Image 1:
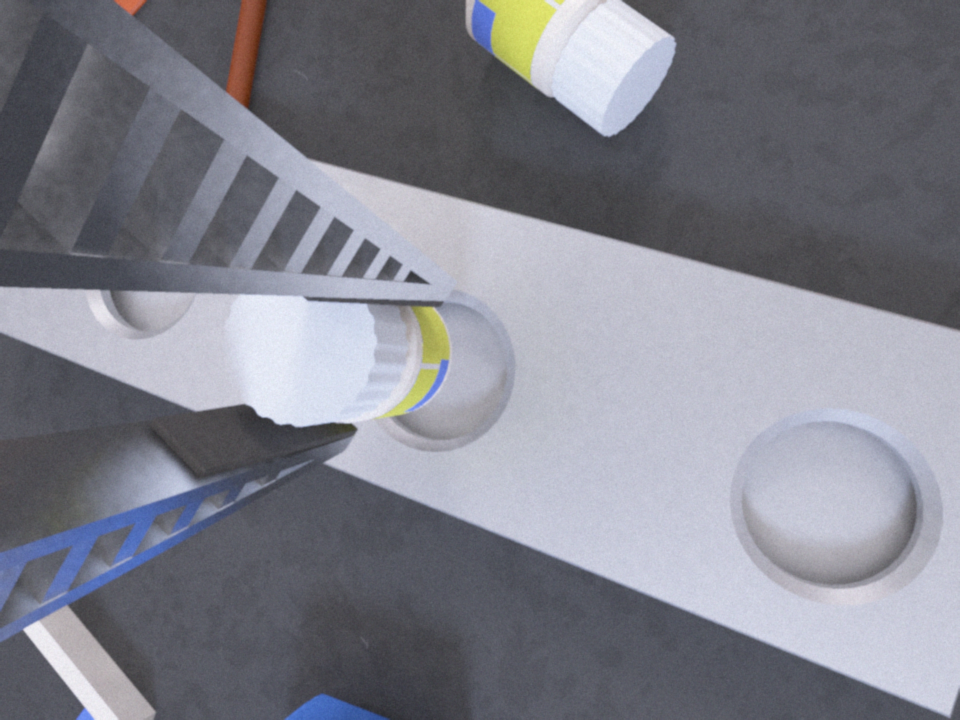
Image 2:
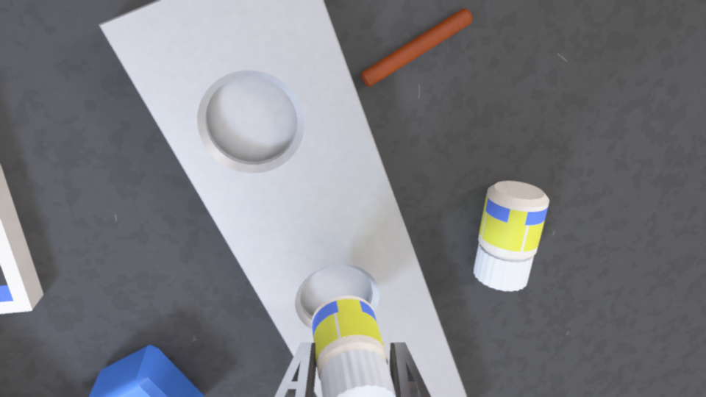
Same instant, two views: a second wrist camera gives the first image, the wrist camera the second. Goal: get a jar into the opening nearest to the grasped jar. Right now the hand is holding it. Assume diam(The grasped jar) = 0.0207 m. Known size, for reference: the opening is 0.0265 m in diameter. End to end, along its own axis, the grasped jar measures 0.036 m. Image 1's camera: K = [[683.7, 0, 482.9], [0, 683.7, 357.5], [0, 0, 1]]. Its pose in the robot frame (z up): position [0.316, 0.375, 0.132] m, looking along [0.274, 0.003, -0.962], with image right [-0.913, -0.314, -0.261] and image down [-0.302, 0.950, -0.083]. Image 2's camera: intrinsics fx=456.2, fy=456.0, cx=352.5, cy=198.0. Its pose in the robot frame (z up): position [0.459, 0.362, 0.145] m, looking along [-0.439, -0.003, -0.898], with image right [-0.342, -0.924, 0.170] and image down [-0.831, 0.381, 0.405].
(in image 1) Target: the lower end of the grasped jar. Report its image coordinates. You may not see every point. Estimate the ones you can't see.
[395, 353]

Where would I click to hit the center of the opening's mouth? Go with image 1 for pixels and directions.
[435, 369]

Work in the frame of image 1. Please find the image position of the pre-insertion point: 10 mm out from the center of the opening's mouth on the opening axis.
[415, 365]

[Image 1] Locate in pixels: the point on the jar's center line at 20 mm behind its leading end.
[349, 348]

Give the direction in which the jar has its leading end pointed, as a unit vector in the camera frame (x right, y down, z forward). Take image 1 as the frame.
[0.20, 0.03, 0.98]

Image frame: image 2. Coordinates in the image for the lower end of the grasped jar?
[342, 315]

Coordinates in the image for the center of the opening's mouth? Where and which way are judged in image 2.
[337, 300]

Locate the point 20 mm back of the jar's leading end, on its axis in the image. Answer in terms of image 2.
[352, 363]

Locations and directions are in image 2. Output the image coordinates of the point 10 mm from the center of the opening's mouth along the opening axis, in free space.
[341, 318]

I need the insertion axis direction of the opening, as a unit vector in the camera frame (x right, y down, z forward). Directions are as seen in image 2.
[-0.17, -0.41, 0.90]

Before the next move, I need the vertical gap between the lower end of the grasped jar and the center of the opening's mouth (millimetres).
12.7

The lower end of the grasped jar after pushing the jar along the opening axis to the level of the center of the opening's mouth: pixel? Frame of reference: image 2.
[337, 292]

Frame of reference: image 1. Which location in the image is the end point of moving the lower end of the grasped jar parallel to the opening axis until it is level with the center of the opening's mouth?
[421, 359]

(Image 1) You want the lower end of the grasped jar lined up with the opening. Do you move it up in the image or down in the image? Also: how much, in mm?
1.3 mm down

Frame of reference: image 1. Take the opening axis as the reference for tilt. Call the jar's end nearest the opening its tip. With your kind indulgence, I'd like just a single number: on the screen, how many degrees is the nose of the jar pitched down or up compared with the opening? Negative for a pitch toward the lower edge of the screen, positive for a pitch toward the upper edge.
+2°

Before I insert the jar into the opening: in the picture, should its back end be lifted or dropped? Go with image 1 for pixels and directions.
Lifted

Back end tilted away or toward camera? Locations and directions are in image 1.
toward

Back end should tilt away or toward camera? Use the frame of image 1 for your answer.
away

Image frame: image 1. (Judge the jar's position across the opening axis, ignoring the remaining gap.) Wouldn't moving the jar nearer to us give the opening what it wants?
Yes
